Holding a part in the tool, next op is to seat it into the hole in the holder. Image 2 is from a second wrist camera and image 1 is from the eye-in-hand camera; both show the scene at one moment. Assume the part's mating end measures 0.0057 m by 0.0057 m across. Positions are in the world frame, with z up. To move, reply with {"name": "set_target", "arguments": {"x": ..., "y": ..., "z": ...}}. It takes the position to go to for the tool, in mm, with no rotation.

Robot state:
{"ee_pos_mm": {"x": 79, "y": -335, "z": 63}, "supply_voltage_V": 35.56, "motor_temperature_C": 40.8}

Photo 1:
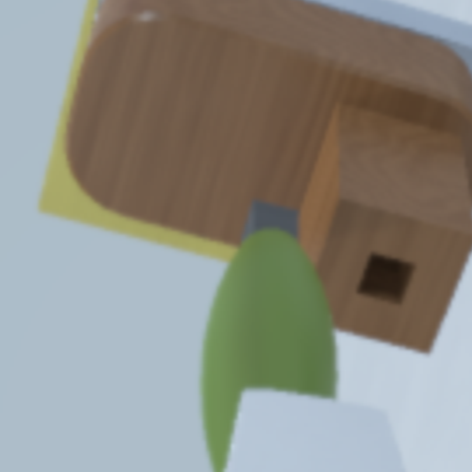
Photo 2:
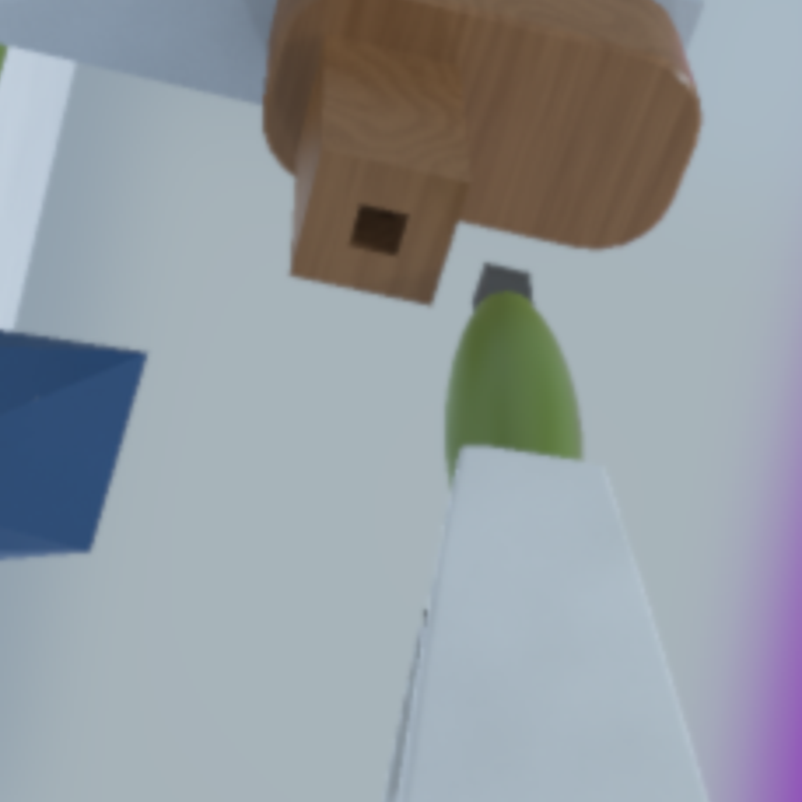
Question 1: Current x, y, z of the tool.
{"x": 79, "y": -335, "z": 63}
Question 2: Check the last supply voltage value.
35.56 V
